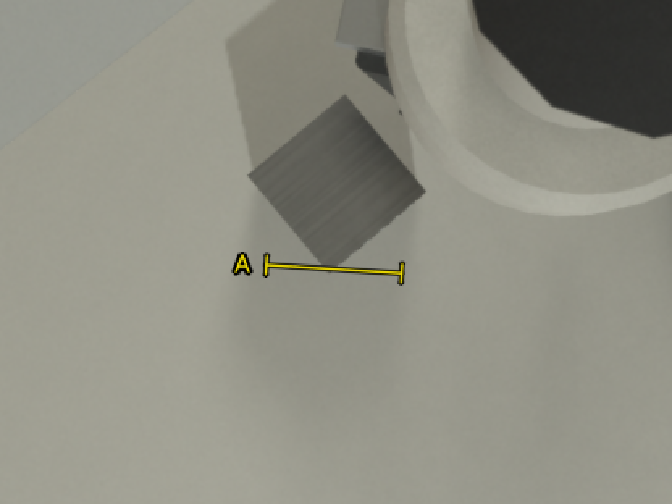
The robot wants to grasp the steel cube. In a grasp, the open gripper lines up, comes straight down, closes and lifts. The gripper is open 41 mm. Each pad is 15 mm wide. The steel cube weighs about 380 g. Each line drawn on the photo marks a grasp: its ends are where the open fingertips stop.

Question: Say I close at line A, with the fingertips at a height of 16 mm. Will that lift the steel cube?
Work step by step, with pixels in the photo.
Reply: Open fingertips: (266, 264) and (401, 273)
Way in: clear.
The fingers overlap it by 21 mm from their tips.
They meet a corner or a slope.
That's too steep for friction to hold.
Answer: No.
